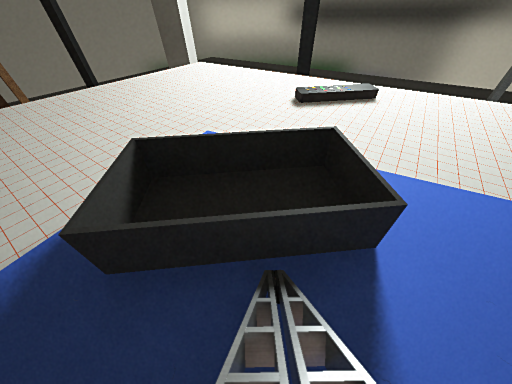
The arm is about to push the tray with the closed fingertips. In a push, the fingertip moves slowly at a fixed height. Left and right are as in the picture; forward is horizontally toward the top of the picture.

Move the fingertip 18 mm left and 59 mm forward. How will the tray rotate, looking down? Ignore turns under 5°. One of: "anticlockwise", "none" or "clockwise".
none
